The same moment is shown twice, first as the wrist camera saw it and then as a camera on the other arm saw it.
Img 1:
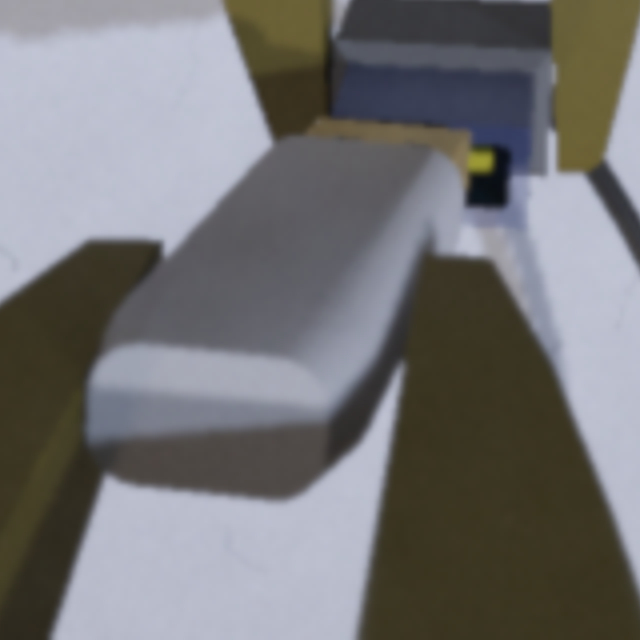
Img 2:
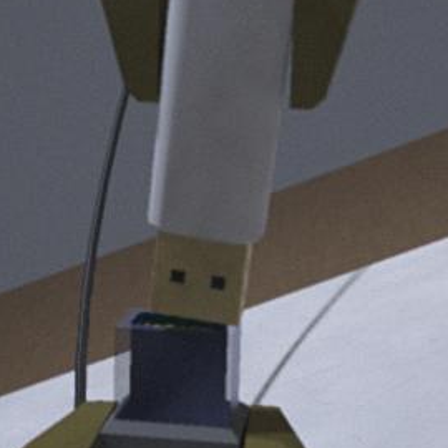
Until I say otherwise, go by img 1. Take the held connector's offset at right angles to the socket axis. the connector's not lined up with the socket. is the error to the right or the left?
to the left

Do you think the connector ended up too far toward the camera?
Yes

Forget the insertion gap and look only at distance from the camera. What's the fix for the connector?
Move it away from the camera.

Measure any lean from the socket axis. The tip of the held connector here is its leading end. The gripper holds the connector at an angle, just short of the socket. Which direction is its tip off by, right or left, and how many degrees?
Right, 7 degrees

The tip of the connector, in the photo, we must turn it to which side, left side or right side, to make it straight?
left

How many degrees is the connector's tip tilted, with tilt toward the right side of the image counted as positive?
7°

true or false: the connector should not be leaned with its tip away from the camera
true

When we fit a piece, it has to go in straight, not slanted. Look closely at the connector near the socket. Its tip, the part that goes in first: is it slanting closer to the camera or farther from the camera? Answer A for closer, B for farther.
B
